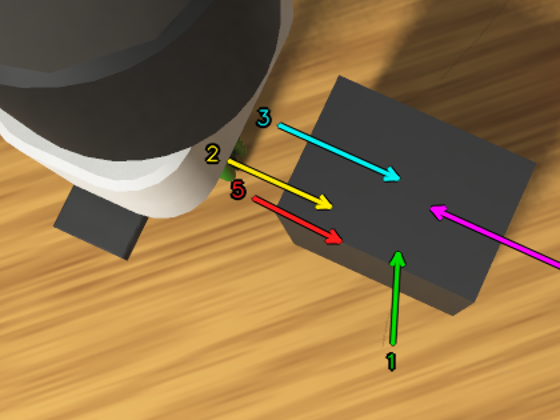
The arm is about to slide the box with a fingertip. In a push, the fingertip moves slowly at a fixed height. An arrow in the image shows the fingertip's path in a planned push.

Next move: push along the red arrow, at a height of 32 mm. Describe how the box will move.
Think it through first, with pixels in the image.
The push goes from [254, 198] to [339, 241].
In the image, it goes mostly right.
The center of mass is at [401, 208]. Projected to the push's height, it's at [400, 212].
The push's line passes below the center of mass.
Pushing right, below the center of mass, turns it counterclockwise.
Answer: It slides, and turns counterclockwise by about 15° (seen from above).
